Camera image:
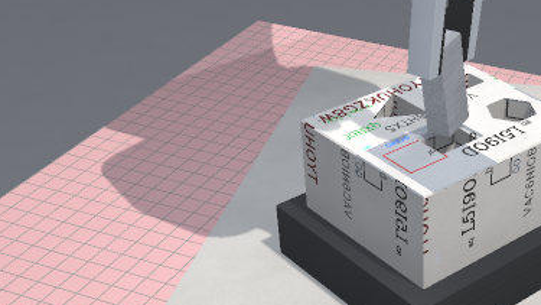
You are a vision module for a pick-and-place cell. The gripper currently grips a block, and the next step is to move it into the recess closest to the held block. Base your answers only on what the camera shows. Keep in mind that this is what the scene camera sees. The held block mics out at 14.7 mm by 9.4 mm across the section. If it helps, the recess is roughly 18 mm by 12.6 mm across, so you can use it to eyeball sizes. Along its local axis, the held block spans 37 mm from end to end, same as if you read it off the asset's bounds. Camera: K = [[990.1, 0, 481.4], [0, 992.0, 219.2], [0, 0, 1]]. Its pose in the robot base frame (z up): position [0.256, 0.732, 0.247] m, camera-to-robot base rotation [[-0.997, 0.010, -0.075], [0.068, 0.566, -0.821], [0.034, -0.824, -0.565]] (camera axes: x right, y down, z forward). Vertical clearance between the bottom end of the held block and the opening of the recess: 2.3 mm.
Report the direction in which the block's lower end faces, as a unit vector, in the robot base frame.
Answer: [-0.12, -0.08, -0.99]
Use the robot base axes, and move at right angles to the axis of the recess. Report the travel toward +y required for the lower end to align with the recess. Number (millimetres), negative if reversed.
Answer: 3.8
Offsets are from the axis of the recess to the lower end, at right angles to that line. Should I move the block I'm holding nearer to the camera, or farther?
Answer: I should move it nearer.
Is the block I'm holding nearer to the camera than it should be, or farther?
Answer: It's farther than it should be.
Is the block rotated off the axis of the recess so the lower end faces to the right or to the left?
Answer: Right
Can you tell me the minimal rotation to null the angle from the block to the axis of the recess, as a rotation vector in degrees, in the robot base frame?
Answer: [5, -7, 0]
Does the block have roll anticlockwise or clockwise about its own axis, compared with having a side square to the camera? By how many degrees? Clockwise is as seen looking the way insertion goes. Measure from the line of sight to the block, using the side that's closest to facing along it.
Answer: 34° clockwise
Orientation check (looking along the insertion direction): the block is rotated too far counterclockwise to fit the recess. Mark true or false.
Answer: True
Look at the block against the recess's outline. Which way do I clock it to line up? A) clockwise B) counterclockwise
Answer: A
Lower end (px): (448, 126)
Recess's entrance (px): (449, 136)
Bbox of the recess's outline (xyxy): [420, 123, 478, 151]
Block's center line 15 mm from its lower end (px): (444, 92)
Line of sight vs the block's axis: 56°
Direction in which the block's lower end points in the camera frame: [0.08, 0.77, 0.64]
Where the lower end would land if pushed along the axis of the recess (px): (448, 131)
